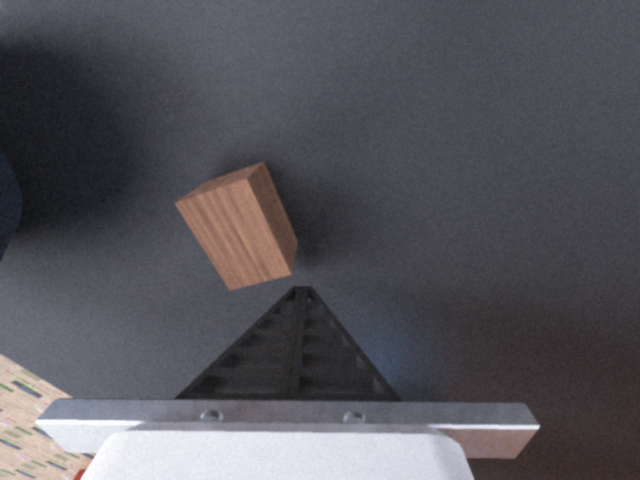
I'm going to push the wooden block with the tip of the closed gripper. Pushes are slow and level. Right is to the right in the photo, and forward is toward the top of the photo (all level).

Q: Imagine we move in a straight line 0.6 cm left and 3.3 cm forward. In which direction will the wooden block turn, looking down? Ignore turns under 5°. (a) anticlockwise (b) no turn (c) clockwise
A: a

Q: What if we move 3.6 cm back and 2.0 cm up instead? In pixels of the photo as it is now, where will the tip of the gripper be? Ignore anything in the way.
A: (302, 380)

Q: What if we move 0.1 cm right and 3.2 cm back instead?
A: (306, 338)

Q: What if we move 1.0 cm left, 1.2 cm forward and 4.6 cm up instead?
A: (251, 365)
